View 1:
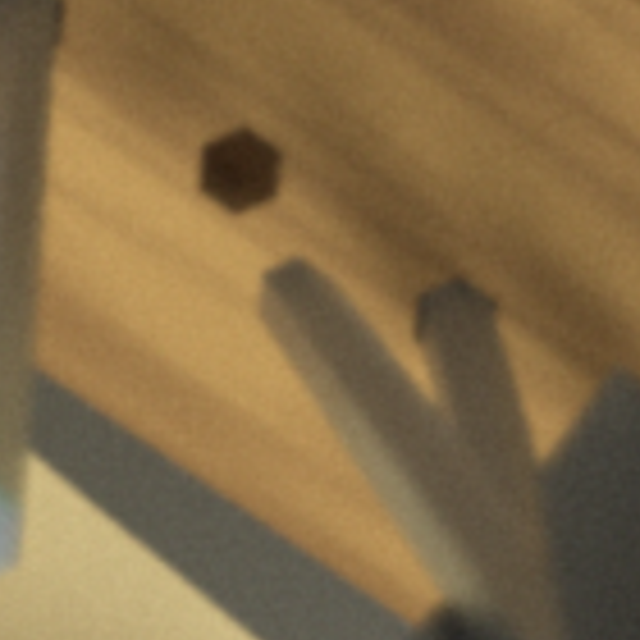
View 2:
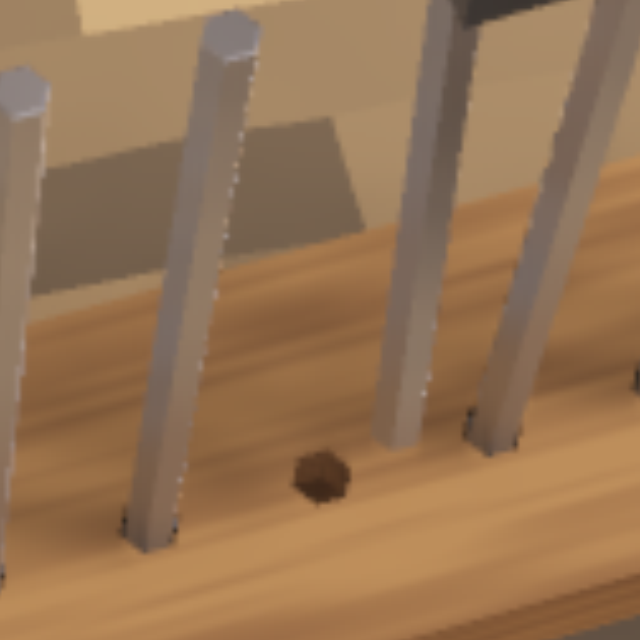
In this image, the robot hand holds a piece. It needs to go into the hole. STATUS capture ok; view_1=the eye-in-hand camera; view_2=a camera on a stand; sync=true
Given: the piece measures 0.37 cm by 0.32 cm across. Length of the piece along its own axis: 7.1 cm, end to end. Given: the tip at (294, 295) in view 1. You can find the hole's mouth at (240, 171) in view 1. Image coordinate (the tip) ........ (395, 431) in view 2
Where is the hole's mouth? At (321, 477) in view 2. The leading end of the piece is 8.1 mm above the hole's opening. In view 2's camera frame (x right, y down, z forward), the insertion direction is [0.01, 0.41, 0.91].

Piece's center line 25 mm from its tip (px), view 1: (385, 420)
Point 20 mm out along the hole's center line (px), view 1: (255, 299)
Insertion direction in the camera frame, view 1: [-0.04, -0.15, 0.99]
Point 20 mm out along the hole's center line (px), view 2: (353, 346)
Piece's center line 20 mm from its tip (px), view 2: (420, 256)
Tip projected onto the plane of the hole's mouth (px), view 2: (381, 482)
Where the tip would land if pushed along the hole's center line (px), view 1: (286, 243)
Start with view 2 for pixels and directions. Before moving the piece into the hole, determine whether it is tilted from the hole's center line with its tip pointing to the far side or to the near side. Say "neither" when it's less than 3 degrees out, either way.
Near side
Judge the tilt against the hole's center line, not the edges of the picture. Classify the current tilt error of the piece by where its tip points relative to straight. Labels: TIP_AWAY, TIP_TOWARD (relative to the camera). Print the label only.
TIP_TOWARD
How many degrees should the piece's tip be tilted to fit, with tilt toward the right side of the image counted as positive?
-4°
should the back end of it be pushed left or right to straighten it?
right
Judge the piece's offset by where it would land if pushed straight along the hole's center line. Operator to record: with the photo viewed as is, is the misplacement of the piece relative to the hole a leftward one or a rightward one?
Rightward
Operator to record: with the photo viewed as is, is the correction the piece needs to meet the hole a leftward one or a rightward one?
Leftward
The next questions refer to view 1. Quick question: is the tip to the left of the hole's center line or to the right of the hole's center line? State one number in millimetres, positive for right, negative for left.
+2
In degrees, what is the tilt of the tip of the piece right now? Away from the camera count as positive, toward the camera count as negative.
+5°
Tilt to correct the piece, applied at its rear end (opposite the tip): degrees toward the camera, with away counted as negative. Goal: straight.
-5°
